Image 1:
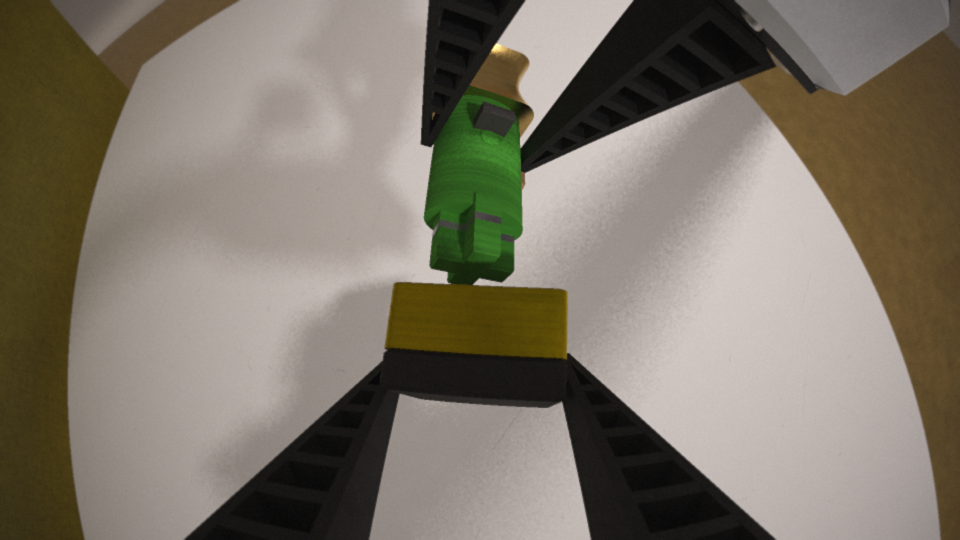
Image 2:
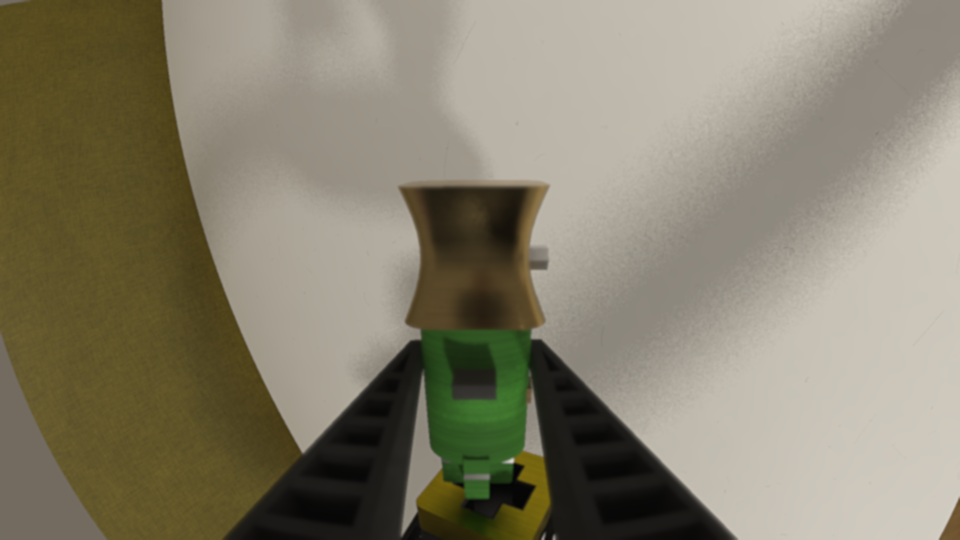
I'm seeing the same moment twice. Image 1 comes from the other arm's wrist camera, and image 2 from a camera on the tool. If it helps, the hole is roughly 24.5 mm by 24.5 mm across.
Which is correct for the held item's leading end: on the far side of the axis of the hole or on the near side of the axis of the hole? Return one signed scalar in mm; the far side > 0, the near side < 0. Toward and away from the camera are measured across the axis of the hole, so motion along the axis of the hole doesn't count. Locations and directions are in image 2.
-3.0

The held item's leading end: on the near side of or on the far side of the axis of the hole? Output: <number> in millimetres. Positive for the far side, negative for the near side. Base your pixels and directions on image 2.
-3.0

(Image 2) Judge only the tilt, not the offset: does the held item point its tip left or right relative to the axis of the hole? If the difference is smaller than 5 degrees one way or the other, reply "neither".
neither

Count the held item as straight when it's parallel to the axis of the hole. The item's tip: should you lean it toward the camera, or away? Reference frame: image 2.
away

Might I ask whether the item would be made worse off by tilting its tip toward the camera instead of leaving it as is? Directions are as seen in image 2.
Yes

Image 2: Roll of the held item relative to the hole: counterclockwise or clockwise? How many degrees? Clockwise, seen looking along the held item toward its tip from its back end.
26 degrees counterclockwise

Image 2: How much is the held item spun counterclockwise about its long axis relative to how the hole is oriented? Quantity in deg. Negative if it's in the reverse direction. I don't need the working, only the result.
+26

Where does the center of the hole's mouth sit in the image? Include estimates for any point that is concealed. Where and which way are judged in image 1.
[484, 310]

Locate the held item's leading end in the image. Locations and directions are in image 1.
[471, 271]

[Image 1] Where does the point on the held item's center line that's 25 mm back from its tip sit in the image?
[475, 194]

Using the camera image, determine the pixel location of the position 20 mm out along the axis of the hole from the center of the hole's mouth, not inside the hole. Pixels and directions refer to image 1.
[489, 242]

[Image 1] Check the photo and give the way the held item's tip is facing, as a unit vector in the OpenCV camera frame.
[-0.03, 0.90, -0.44]

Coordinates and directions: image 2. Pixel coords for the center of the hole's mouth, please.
[494, 485]

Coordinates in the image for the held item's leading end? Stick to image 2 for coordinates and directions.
[477, 475]

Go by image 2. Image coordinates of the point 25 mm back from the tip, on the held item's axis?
[476, 415]

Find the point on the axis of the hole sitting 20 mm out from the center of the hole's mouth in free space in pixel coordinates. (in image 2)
[495, 446]

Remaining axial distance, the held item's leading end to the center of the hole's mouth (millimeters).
9.1 mm

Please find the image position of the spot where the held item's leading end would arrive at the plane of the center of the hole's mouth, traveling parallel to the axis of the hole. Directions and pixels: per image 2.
[477, 491]

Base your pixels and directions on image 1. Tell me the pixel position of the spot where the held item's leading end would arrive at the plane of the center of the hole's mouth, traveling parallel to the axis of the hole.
[468, 304]
